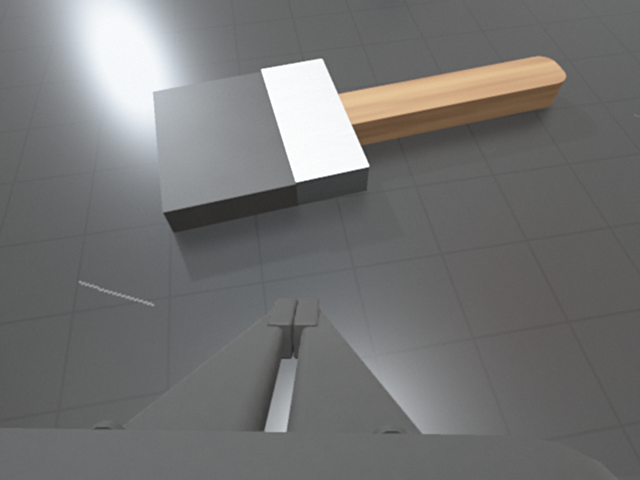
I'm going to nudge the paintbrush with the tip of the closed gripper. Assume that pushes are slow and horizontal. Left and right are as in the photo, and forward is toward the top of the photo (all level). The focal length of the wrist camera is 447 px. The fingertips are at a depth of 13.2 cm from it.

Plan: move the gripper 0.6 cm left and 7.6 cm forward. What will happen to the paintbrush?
It slides, and turns clockwise by about 15° (seen from above).

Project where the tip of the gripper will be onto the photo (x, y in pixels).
(287, 133)
